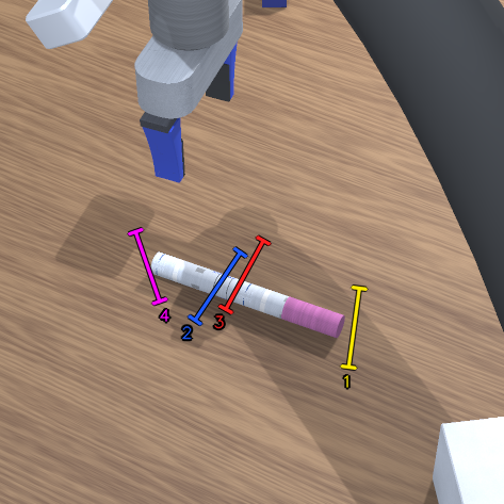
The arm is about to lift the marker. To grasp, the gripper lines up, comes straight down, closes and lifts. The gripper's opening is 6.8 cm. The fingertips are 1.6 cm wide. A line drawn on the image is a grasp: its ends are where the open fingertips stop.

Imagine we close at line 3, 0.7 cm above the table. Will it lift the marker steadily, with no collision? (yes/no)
yes
